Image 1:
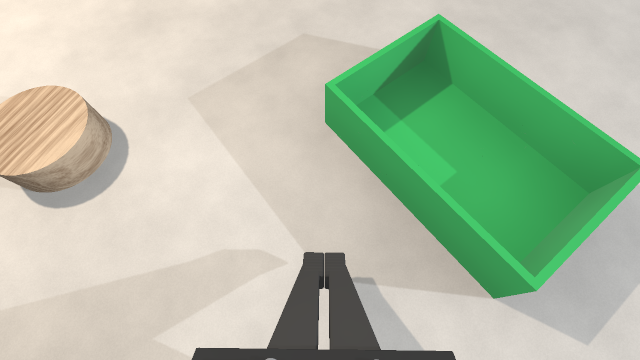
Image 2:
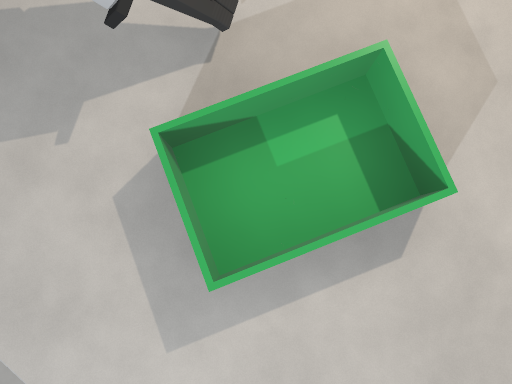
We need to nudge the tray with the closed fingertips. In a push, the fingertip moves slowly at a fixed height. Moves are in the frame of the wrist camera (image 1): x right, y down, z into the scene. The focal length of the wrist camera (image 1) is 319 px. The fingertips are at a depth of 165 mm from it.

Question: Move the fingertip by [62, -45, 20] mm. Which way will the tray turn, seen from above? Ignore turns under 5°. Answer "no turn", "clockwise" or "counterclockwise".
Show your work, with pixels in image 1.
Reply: The push goes from [324, 258] to [430, 171].
In image 1, it goes mostly right.
The center of mass is at [459, 146].
The push's line passes through the center of mass.
Pushing right, through the center of mass, slides it with almost no turn.
Answer: no turn
